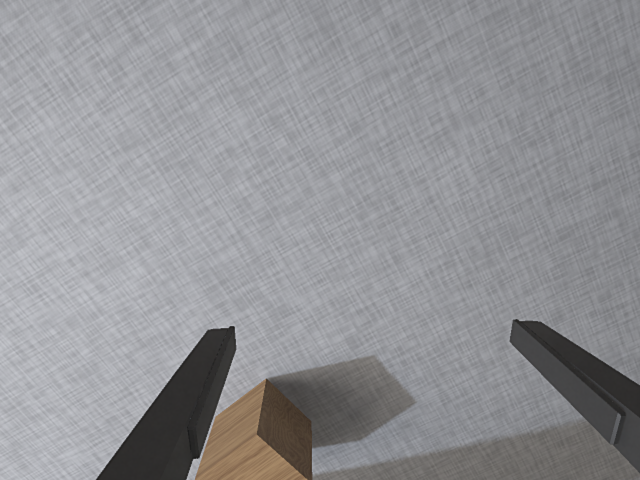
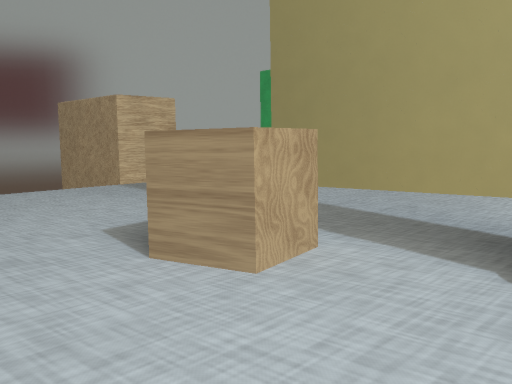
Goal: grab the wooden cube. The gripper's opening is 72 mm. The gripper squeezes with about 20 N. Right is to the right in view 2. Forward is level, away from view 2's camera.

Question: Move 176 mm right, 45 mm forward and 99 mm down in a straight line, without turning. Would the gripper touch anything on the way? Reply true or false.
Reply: false
